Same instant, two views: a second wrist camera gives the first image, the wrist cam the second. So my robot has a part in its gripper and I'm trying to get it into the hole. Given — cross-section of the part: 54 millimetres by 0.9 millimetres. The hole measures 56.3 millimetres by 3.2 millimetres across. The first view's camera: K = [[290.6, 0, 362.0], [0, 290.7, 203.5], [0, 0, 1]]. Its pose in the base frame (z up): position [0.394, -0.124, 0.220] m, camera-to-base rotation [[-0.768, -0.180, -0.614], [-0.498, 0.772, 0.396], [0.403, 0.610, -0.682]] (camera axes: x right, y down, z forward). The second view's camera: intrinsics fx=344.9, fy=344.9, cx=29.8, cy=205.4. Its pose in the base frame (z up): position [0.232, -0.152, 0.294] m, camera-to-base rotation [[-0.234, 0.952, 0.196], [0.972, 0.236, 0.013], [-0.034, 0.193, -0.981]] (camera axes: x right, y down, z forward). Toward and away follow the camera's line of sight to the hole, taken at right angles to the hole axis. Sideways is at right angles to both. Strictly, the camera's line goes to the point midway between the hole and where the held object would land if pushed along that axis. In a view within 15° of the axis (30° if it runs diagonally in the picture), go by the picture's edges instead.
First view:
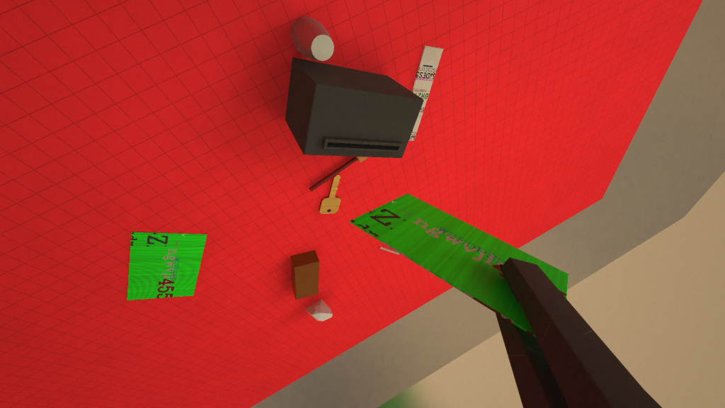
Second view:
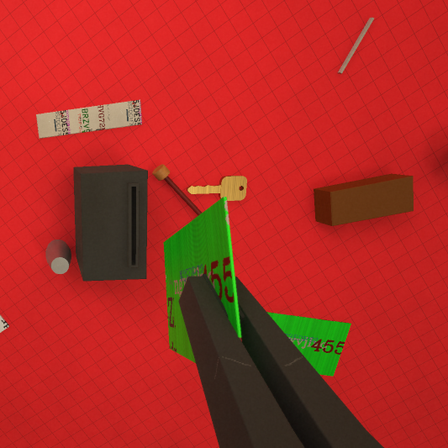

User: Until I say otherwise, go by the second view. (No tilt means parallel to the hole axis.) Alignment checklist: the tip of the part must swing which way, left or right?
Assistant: left

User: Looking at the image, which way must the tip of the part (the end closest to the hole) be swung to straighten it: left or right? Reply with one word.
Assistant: left

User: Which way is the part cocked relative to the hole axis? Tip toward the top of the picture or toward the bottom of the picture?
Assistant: down

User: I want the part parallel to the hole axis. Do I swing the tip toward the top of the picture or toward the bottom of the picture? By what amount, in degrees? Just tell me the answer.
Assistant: 26.3° up

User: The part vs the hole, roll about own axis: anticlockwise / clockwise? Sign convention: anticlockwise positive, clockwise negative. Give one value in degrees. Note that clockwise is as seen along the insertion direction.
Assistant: -3.1

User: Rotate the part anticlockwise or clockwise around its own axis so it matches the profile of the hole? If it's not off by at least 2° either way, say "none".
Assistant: anticlockwise

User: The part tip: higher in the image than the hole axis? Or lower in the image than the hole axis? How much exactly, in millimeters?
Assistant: 20 mm lower
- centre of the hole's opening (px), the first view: [365, 146]
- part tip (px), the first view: [382, 205]
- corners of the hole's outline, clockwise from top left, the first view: [327, 142], [399, 146], [398, 150], [326, 146]
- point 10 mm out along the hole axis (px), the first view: [371, 153]
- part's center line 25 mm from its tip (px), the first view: [425, 229]
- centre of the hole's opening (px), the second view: [133, 226]
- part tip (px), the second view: [167, 293]
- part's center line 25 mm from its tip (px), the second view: [179, 292]
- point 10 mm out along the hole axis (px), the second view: [137, 230]
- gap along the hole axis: 63 mm
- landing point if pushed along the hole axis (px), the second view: [135, 253]
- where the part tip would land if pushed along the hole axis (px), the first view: [339, 146]
